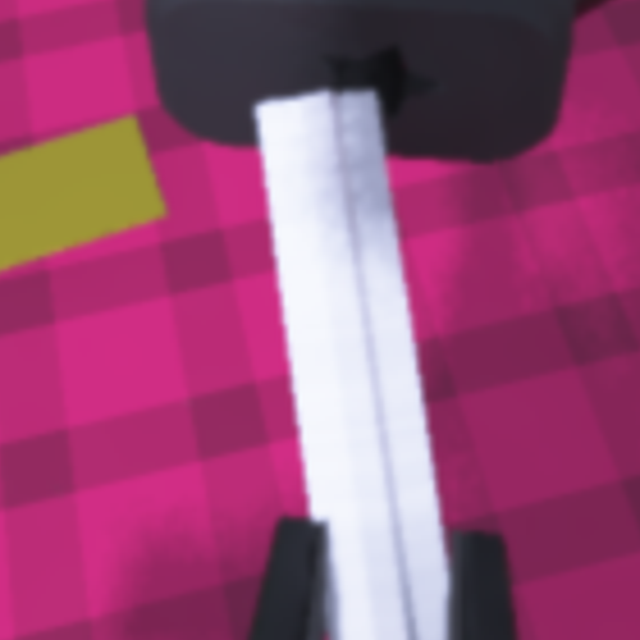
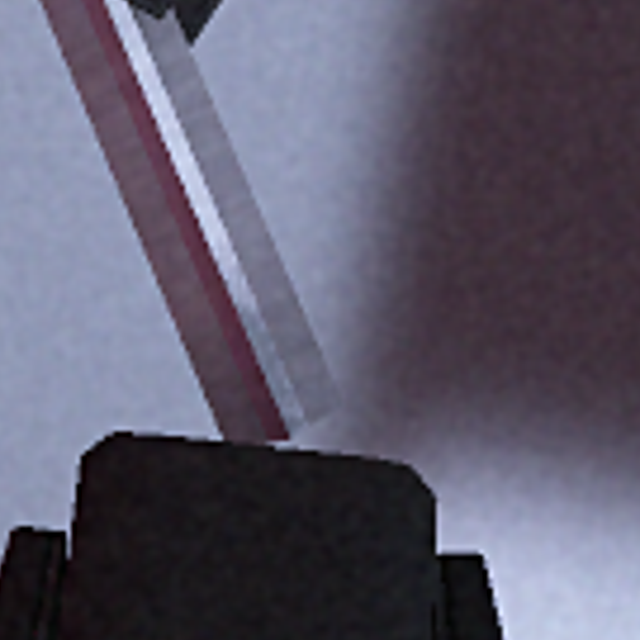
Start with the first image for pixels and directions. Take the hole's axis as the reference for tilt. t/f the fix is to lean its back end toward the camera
true
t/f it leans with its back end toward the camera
false
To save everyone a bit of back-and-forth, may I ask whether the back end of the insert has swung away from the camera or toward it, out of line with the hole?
Away
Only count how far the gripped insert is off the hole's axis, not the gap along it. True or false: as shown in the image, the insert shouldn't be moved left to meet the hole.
True
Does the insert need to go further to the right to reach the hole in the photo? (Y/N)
Y
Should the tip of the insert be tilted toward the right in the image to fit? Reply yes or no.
yes
